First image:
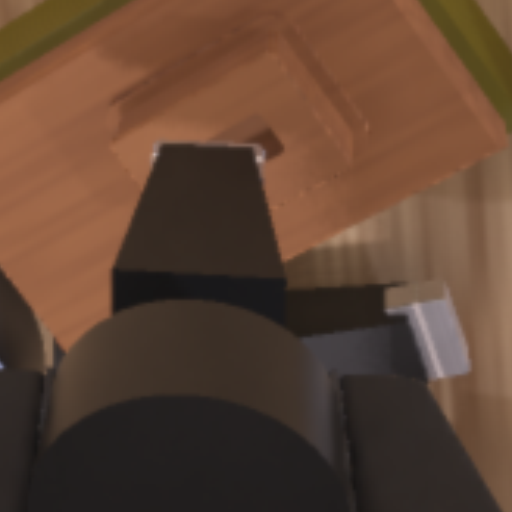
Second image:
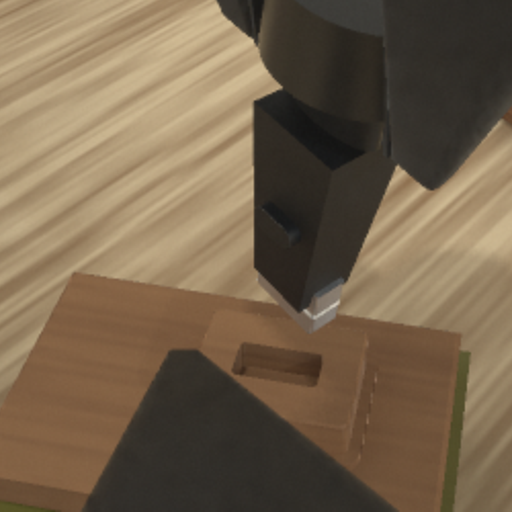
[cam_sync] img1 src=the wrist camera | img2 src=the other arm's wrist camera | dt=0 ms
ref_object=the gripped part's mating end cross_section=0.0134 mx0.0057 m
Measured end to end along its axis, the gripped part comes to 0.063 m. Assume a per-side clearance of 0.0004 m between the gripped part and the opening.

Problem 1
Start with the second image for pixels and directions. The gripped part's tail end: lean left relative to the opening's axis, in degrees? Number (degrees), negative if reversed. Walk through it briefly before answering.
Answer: Tip at (295, 300)
50 mm back along its center line: (345, 58)
If it were straight, that would be at (295, 49)
The difference has a component of 49.0 px right
At about 7.46 px/mm, that's 49.0 / 7.46 = 6.6 mm
Its tail end leans asin(6.6 / 50) = 8° that way, so its tip points left
So: -8

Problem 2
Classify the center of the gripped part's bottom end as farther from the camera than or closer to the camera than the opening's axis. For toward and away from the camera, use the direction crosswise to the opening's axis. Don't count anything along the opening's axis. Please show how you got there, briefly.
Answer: The second image: tip at (295, 300), opening at (278, 364)
The first image: tip at (208, 162), opening at (228, 155)
Let g be the gap along the axis, d the offset away from the second image's camera, and s the offset to the right in the second image
s ≈ 2.9 mm
In the second image it looks 9.7 mm out along the axis: 0.61 g + 0.79 d - 0.01 s = 9.7
In the first image it looks 1.4 mm out along the axis: 0.51 g - 0.42 d - 0.75 s = 1.4
Solving: g = 10.5 mm, d = 4.2 mm
So: Farther

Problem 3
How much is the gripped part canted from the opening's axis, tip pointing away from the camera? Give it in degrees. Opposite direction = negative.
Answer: 2

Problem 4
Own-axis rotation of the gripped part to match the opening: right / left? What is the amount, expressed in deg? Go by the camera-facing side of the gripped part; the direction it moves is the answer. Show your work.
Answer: Across its tip, its midline runs from (270, 275) to (321, 326)
Matched to the opening, that would run from (257, 290) to (333, 309)
So it's rolled about 36° left
So: Right, 36°

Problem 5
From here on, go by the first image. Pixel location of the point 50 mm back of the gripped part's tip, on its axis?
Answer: (193, 414)

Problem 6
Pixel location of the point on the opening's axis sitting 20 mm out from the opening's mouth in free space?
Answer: (207, 241)

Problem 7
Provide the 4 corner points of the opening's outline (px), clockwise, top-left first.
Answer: (171, 160), (258, 111), (287, 150), (199, 198)

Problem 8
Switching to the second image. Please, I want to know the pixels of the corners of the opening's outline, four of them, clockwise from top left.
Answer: (241, 341), (324, 355), (316, 388), (230, 373)

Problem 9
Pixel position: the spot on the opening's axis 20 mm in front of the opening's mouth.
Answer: (276, 280)

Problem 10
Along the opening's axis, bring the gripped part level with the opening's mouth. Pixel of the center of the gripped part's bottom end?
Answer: (295, 342)

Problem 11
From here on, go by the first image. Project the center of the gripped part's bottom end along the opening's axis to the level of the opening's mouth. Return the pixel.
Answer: (219, 121)

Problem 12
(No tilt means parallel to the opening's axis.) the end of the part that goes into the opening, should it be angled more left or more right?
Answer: right

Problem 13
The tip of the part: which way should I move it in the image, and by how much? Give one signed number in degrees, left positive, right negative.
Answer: -5°

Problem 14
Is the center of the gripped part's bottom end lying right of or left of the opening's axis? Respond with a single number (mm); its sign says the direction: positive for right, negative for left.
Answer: -2.3
